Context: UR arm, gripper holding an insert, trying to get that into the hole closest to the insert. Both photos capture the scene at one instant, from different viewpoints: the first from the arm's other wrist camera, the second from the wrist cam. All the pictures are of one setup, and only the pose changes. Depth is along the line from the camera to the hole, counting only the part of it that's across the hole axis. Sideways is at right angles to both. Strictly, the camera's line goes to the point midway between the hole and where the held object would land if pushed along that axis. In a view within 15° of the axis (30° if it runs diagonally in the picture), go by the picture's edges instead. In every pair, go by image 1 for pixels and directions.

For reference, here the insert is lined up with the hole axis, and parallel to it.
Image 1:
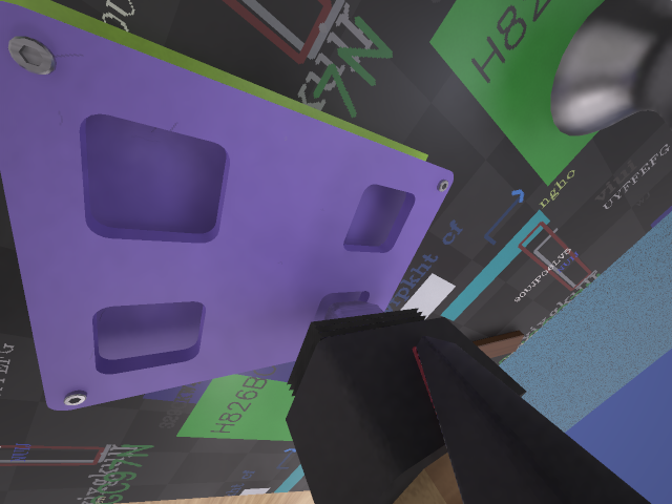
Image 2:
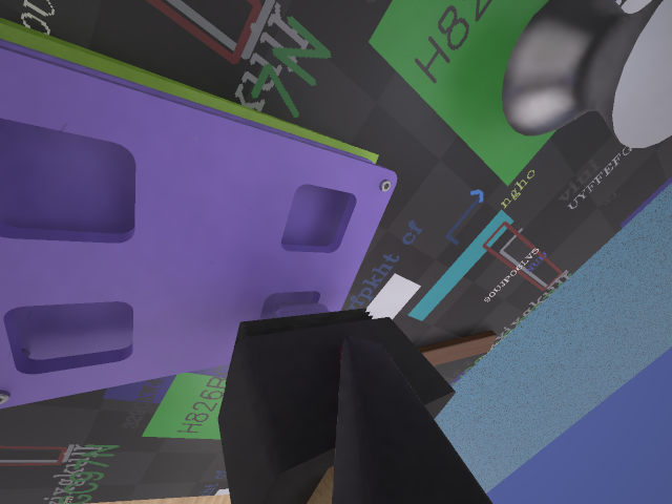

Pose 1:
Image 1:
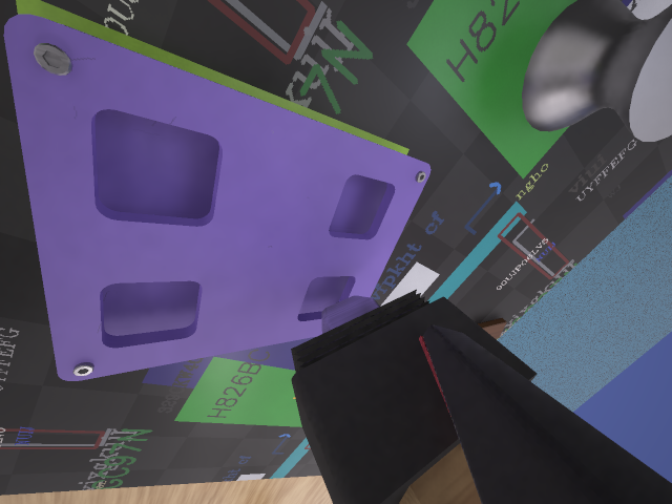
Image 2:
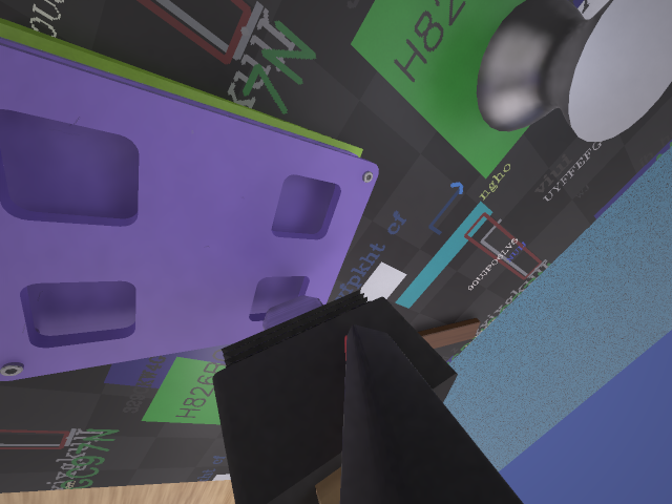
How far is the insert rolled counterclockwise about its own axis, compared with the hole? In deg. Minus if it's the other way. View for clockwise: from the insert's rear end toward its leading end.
23
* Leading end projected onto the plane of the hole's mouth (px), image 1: [326, 296]

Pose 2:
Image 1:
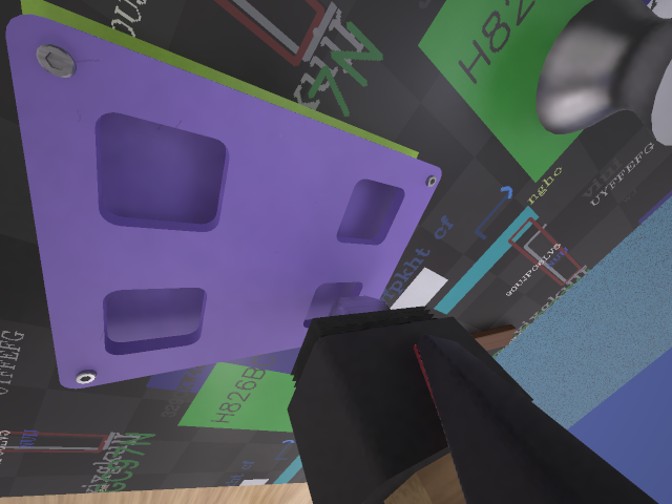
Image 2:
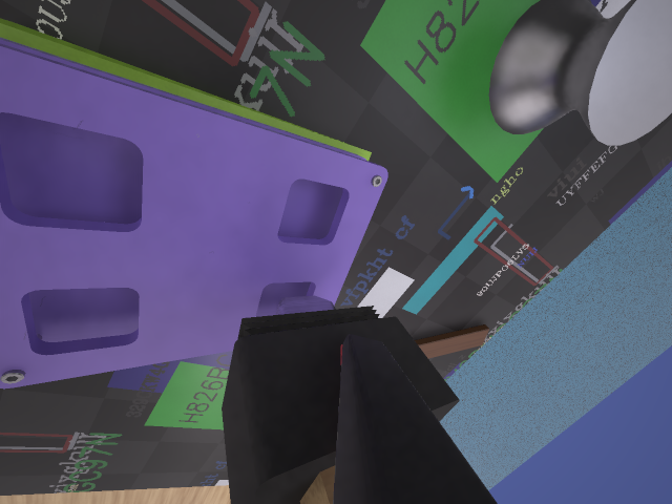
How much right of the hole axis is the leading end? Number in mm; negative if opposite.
2.9
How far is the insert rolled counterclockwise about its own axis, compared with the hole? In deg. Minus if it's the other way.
3
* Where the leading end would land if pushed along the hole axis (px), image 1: [337, 299]

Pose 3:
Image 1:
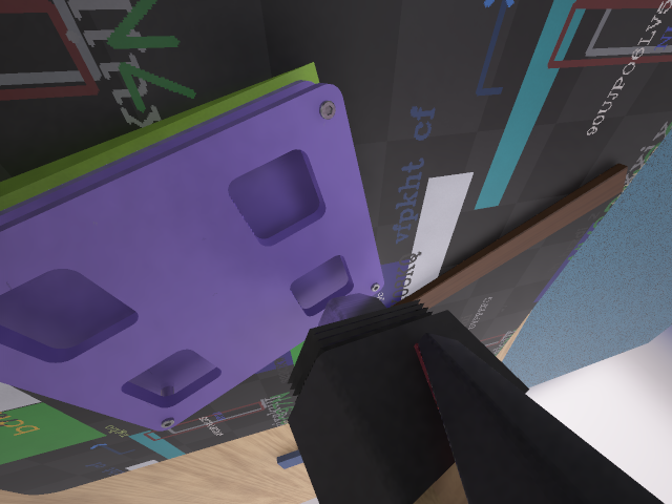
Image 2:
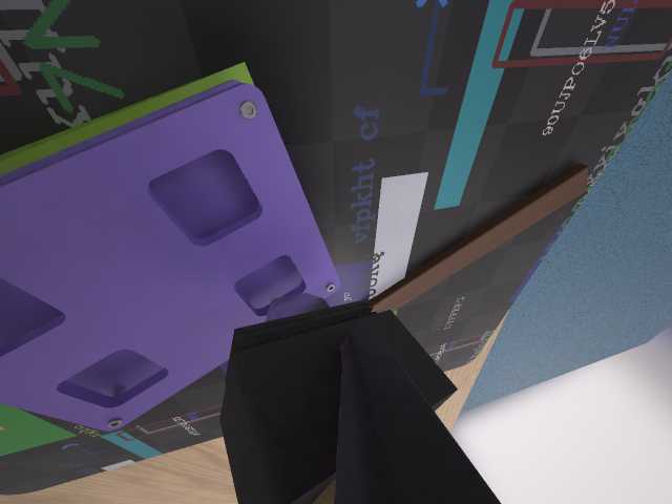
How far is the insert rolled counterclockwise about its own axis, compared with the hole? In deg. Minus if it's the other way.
-35
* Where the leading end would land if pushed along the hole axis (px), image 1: [329, 294]

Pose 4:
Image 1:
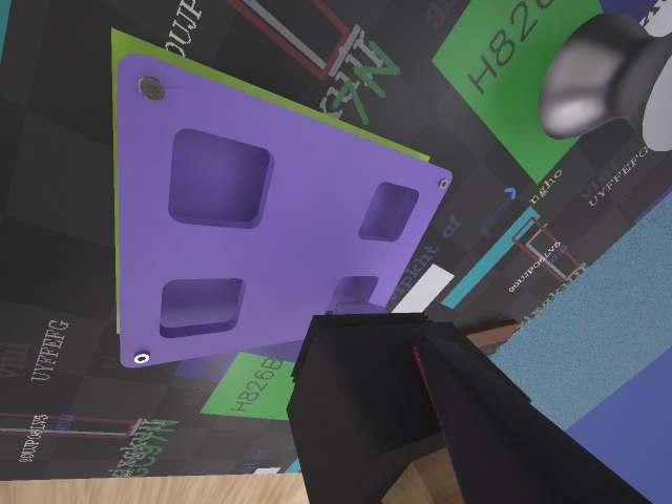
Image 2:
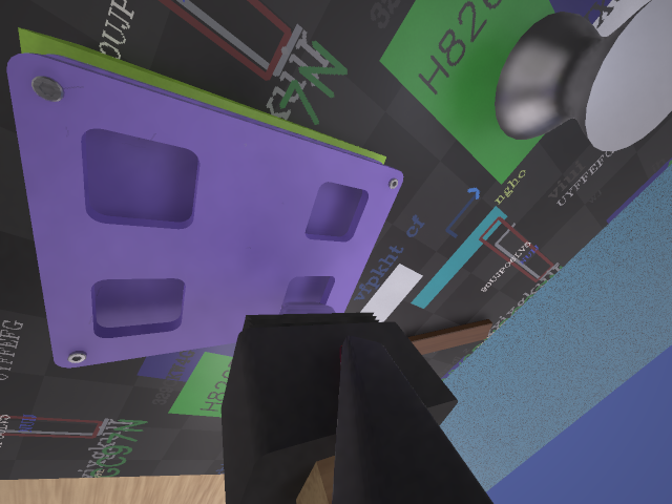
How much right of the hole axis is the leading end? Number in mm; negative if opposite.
-7.1
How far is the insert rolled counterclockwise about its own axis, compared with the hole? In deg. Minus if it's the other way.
0
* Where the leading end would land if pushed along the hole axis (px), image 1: [334, 299]

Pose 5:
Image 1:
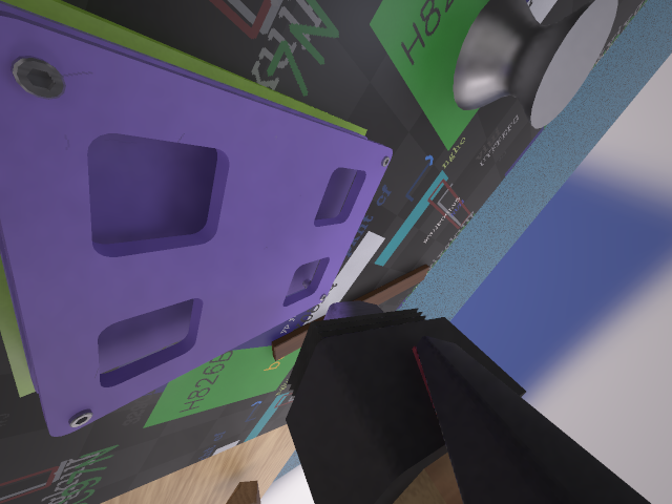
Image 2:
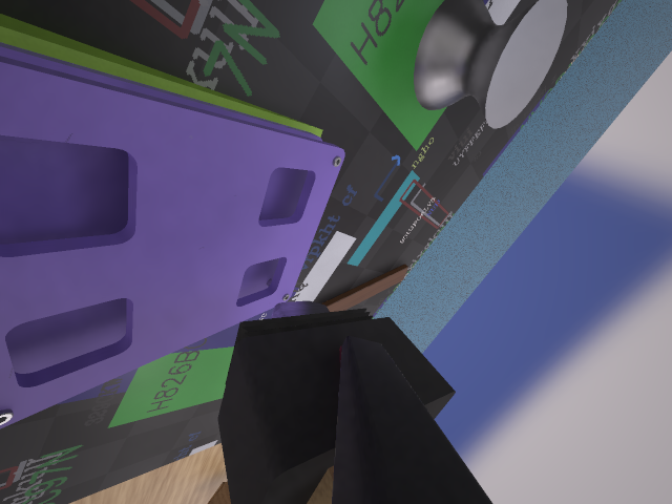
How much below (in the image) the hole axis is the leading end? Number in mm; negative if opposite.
2.1
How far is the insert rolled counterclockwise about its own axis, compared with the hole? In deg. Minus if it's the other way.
0
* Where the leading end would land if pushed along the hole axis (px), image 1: [300, 281]
